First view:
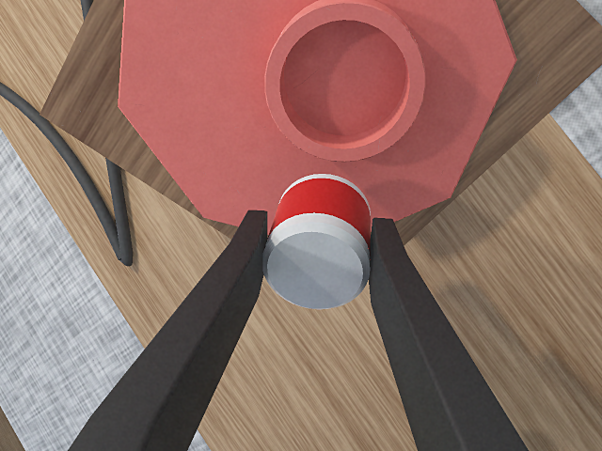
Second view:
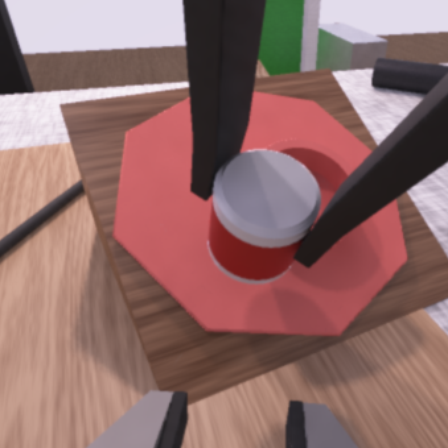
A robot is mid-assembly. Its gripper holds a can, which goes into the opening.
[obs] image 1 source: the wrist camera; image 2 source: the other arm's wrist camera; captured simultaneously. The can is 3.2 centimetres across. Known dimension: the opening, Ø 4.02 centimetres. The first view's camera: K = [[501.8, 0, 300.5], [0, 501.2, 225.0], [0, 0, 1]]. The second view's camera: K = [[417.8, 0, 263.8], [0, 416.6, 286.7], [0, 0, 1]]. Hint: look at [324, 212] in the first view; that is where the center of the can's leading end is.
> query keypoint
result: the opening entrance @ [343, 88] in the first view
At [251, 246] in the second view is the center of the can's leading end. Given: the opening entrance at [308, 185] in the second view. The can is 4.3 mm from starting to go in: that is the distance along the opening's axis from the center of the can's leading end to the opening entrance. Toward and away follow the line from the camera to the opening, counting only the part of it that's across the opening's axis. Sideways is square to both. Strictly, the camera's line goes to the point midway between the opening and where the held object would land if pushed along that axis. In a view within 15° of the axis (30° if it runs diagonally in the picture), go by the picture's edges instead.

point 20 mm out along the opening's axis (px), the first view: [343, 109]
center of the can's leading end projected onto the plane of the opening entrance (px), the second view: [249, 252]
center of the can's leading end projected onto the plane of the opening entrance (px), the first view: [325, 206]
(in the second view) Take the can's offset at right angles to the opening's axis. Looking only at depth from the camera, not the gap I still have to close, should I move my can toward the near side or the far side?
Toward the far side.
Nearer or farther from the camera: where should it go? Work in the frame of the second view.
farther
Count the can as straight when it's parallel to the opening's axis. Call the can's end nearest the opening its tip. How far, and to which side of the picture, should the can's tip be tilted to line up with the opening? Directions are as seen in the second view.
2° to the left
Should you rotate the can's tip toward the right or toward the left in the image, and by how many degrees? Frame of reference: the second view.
Toward the left, 2°
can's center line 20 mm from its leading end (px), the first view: [319, 244]
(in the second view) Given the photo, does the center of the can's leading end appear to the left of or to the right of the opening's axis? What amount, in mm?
9.9 mm left
